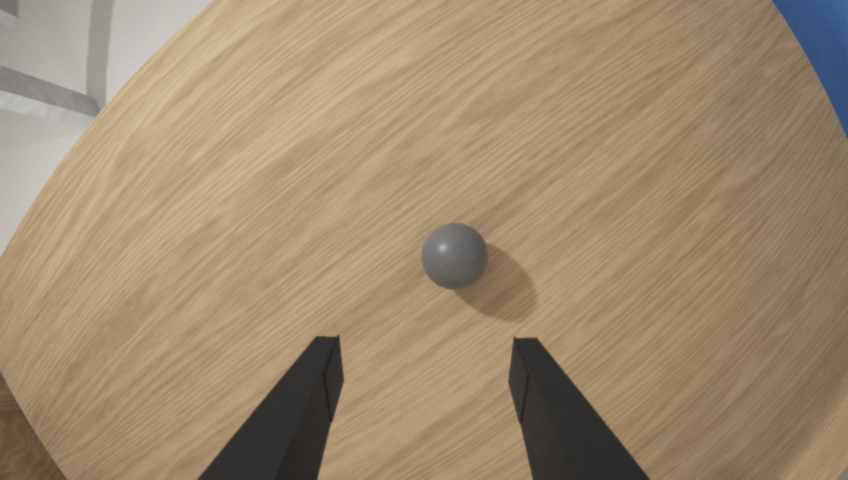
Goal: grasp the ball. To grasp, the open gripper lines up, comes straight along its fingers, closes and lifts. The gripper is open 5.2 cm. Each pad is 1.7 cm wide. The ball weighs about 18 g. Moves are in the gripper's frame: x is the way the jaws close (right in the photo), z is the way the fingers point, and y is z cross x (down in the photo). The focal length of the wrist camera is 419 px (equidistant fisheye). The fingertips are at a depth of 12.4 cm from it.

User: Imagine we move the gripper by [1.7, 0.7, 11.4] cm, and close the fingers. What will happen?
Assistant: It's held firmly, and lifts cleanly.

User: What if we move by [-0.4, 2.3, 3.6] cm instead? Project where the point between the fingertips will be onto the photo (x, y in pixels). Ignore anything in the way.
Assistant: [416, 357]

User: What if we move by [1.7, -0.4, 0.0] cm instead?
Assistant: [482, 349]
